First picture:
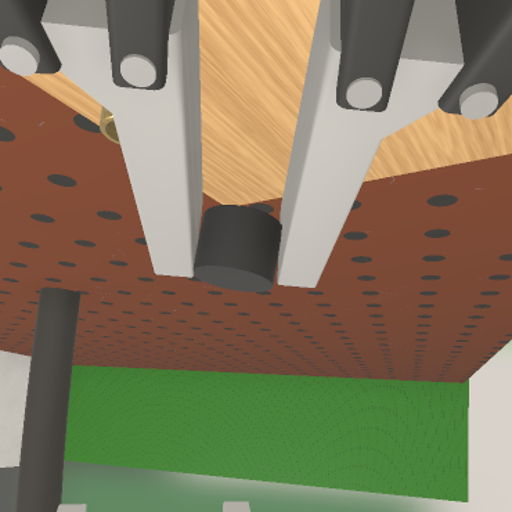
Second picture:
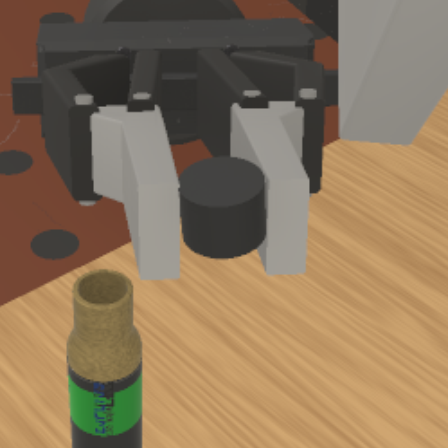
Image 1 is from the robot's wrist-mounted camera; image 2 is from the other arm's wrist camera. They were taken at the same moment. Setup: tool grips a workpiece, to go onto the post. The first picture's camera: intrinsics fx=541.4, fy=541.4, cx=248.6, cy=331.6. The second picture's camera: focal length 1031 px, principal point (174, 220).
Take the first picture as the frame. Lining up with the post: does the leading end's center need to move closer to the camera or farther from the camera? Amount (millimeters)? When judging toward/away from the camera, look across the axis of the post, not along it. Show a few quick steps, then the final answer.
The first picture: leading end at (243, 221), post at (131, 133)
The second picture: leading end at (224, 233), post at (102, 288)
Let g be the gap along the axis, d the offset away from the first picture's camera, and s the offset to the right in the first picture
s ≈ 27.1 mm
In the first picture it looks 14.1 mm out along the axis: 0.88 g + 0.47 d - 0.05 s = 14.1
In the second picture it looks 11.1 mm out along the axis: 0.76 g - 0.65 d - 0.07 s = 11.1
Solving: g = 17.4 mm, d = 0.3 mm
So: Closer, 0.3 mm

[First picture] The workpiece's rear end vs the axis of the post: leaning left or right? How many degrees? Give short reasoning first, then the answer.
Leading end at (243, 221)
10 mm back along its center line: (235, 263)
If it were straight, that would be at (240, 263)
The difference has a component of 4.4 px left
At about 4.4 px/mm, that's 4.4 / 4.4 = 1.0 mm
Its rear end leans asin(1.0 / 10) = 6° that way, so its leading end points right
So: Left, 6°
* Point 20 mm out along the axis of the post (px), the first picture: (121, 217)
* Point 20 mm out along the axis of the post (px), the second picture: (100, 218)
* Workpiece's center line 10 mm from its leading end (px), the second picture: (221, 196)
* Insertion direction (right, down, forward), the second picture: [-0.02, 0.80, 0.60]
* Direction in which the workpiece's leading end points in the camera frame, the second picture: [0.08, 0.79, 0.60]
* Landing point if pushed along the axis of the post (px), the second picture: (220, 293)
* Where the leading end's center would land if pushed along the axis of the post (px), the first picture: (248, 151)

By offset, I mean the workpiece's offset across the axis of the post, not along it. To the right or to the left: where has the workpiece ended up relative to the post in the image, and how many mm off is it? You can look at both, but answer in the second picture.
To the right, 27.1 mm

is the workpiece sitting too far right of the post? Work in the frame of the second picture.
yes
